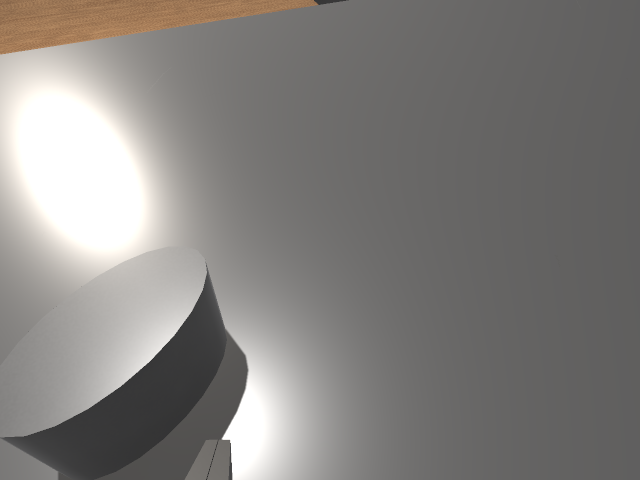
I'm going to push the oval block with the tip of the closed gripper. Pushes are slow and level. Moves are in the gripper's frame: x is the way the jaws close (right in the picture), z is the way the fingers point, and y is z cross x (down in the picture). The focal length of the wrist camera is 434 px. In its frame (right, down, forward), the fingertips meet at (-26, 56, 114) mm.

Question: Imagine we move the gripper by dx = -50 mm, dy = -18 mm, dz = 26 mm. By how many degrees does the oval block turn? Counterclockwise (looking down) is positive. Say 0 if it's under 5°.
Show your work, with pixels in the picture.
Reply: The push goes from (220, 454) to (69, 343).
In the picture, it goes mostly left.
The center of mass is at (131, 360). Projected to the push's height, it's at (125, 351).
The push's line passes below the center of mass.
Pushing left, below the center of mass, turns it clockwise.
Answer: -49

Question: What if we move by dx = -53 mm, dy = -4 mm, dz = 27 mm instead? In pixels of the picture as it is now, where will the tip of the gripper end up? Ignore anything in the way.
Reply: (68, 384)

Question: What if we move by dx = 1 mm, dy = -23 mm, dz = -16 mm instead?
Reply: (205, 415)

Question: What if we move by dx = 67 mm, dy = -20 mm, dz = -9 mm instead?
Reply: (494, 405)
